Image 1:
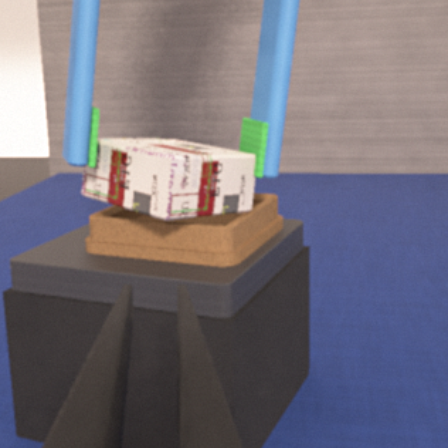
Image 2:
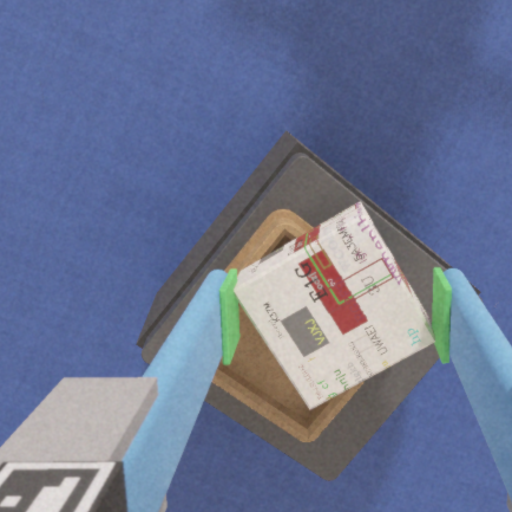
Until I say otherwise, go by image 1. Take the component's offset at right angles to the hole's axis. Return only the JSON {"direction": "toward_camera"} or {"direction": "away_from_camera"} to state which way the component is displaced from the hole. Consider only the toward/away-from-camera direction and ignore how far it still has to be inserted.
{"direction": "toward_camera"}

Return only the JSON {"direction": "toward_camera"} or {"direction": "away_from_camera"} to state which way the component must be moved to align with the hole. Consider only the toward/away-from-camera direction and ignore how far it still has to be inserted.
{"direction": "away_from_camera"}

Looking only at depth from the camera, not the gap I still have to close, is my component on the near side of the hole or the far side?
It's on the near side.

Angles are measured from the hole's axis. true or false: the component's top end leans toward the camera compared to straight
false

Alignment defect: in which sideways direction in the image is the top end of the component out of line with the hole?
Right

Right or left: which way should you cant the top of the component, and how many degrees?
Left, 8 degrees

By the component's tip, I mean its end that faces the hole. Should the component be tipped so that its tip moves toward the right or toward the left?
Its tip should move toward the right.

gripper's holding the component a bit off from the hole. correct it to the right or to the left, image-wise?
to the right

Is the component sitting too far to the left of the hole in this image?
Yes
